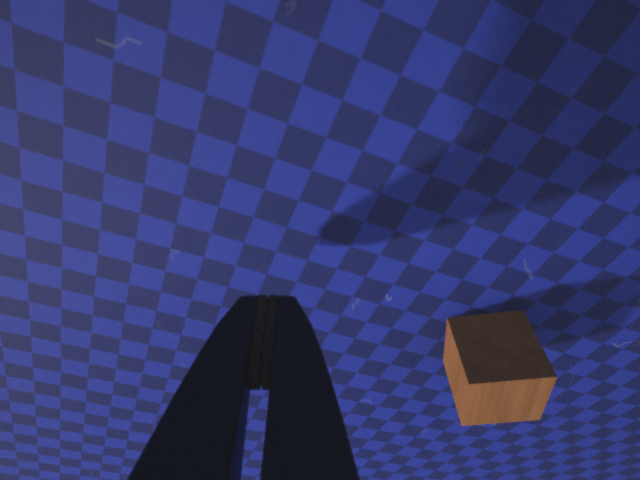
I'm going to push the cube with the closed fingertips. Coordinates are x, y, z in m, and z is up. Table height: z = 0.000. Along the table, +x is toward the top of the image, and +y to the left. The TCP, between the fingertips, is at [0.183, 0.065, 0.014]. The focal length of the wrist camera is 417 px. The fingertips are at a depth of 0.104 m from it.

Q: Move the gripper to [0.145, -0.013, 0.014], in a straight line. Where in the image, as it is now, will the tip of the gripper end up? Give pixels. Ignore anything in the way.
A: [529, 381]

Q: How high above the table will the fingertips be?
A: 0.014 m

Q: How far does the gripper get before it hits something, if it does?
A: About 0.048 m
